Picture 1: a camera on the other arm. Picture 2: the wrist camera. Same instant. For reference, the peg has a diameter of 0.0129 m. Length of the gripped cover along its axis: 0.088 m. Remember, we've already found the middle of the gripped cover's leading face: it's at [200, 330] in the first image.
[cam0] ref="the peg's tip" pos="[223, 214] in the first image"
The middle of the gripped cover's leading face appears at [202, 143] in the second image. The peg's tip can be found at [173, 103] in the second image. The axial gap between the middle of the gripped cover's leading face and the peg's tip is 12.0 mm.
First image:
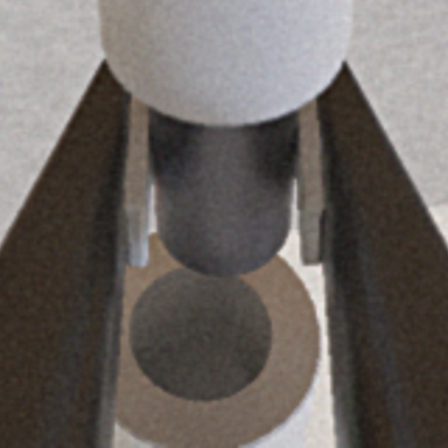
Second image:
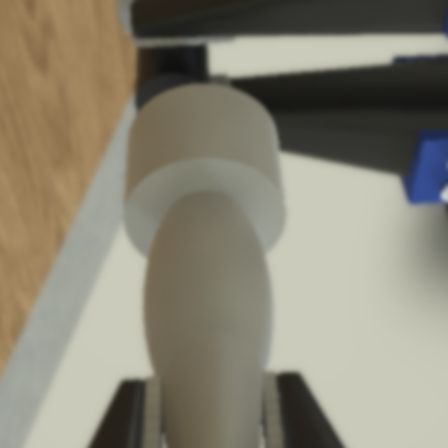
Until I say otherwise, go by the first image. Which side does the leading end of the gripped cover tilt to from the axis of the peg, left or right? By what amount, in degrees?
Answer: 4 degrees right

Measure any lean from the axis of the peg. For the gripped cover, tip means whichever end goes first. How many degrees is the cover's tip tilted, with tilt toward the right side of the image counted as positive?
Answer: 4°

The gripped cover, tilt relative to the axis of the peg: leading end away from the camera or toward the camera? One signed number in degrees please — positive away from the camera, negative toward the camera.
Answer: 0

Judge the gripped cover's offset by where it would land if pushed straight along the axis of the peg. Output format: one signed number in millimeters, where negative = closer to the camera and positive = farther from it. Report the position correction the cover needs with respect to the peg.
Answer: 5
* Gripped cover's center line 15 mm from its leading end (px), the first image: [191, 408]
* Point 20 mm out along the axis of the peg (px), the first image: [222, 330]
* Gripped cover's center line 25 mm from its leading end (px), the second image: [206, 257]
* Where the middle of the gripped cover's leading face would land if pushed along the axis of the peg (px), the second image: [200, 93]
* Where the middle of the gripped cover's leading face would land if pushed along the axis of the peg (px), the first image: [199, 258]
